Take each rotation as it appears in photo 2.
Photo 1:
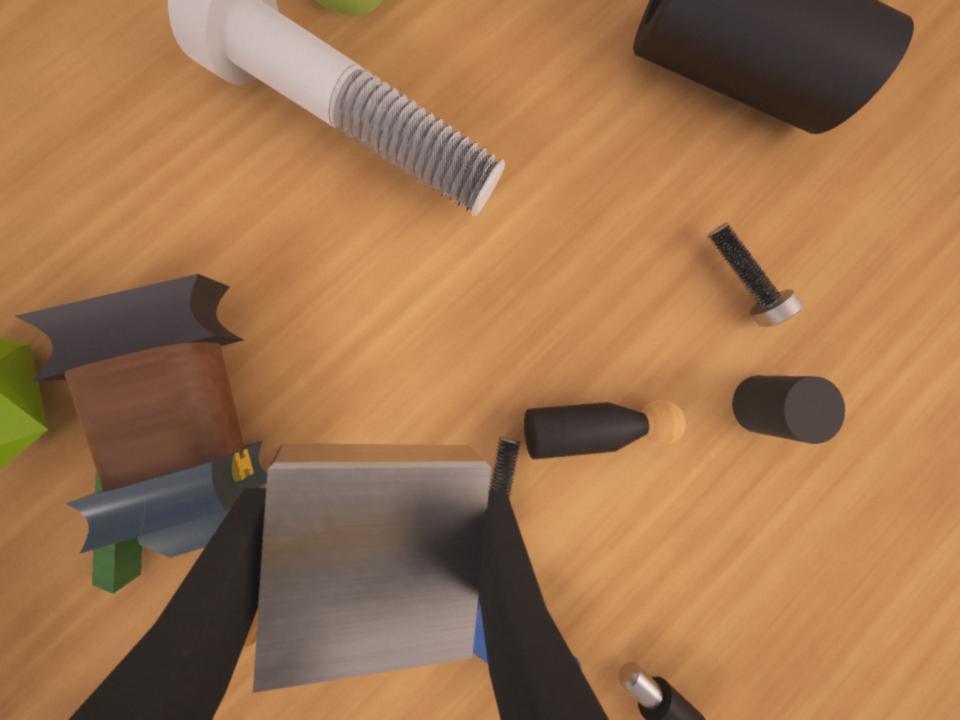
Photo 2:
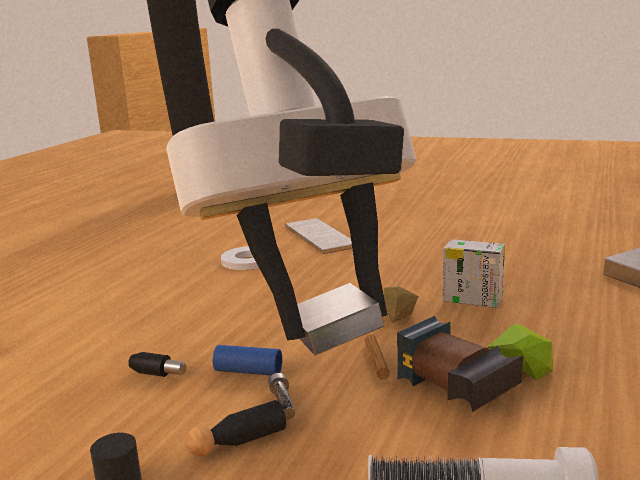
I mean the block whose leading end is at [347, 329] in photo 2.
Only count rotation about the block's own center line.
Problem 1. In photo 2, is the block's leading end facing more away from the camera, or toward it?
toward
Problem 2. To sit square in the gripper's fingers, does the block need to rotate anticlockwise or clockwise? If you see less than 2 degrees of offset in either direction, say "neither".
clockwise
